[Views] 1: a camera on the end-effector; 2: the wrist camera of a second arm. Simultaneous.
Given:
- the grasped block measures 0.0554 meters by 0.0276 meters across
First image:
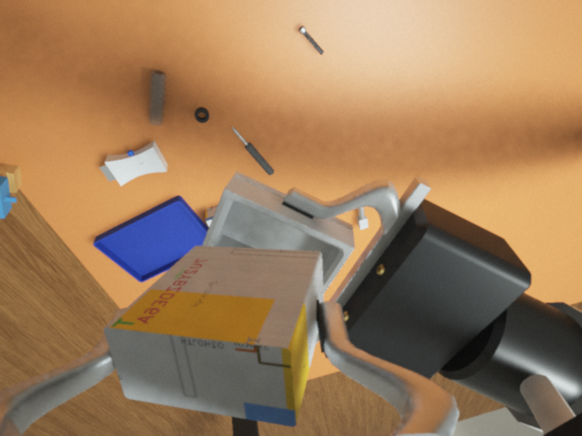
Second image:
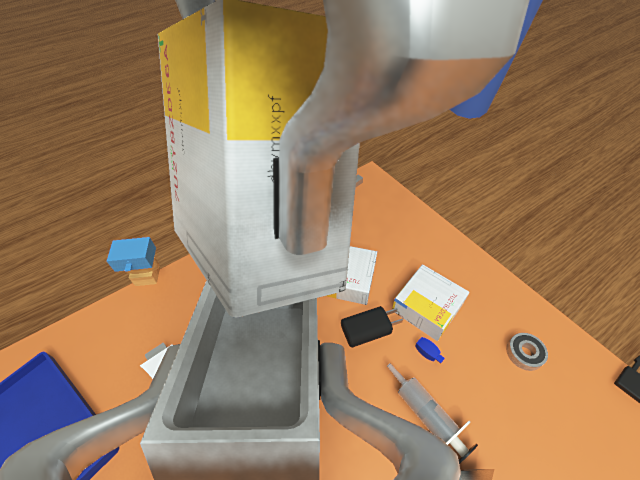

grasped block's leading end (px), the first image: [258, 277]
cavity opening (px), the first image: [274, 250]
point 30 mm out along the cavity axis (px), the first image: [263, 290]
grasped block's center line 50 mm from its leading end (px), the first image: [203, 366]
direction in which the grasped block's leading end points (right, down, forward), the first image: [0.23, -0.36, 0.90]
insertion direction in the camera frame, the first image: [0.11, -0.47, 0.87]
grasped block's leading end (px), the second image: [248, 255]
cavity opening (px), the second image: [251, 331]
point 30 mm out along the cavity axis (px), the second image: [241, 243]
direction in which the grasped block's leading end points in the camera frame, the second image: [-0.06, 0.93, 0.36]
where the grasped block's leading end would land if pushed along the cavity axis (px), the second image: [254, 322]
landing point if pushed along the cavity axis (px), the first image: [267, 246]
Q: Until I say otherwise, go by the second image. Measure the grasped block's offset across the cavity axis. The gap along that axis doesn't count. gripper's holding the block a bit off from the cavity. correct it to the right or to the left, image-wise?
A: to the left
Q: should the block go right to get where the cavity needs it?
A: no
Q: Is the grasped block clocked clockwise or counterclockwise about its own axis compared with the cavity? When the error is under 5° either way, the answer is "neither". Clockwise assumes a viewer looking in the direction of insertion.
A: counterclockwise
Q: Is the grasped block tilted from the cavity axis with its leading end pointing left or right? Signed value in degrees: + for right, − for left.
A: -5
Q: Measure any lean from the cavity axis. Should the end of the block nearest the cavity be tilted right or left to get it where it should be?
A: right
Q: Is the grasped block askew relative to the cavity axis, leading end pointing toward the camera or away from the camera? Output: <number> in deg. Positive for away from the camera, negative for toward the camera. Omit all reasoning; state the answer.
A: -8
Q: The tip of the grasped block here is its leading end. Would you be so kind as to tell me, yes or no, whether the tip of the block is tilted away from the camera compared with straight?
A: No
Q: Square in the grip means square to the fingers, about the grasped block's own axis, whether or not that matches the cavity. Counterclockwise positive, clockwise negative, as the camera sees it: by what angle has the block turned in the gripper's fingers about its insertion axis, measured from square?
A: 4°
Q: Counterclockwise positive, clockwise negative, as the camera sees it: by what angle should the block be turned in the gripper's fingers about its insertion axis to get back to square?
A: -4°
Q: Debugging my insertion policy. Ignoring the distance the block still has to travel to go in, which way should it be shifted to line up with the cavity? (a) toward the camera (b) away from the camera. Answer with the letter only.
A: a
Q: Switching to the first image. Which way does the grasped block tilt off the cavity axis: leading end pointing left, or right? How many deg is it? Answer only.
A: right, 8°
